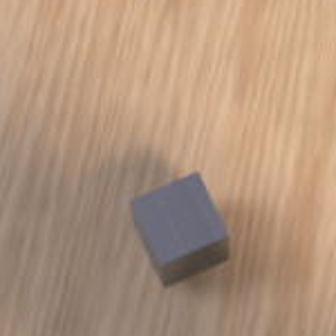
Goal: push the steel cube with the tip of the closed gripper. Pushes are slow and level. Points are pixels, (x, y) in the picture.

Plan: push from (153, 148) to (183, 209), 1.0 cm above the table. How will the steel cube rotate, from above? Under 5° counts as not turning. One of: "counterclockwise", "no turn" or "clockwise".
clockwise

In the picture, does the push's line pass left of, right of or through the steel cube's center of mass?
Right of it

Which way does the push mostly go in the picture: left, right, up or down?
down
